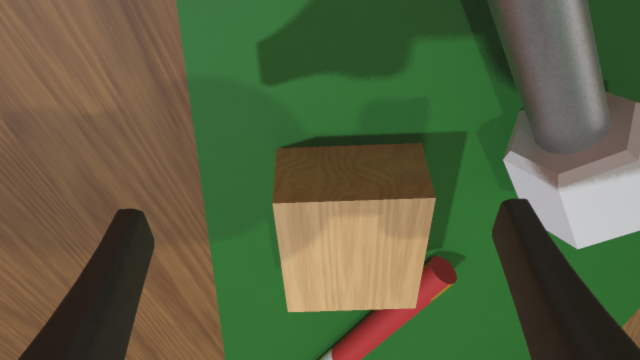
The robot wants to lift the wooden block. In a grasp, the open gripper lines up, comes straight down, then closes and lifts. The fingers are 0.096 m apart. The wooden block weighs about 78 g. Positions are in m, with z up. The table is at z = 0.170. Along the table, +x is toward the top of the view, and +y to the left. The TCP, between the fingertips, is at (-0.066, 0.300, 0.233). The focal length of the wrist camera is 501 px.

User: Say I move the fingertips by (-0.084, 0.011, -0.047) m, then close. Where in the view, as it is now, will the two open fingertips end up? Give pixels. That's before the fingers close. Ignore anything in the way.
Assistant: (191, 268) and (399, 262)

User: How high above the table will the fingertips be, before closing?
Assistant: 0.015 m

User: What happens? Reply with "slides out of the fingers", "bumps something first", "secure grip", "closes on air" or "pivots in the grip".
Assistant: bumps something first

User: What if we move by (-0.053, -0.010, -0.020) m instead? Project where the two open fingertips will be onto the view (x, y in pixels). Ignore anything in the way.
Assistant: (222, 277) and (475, 271)
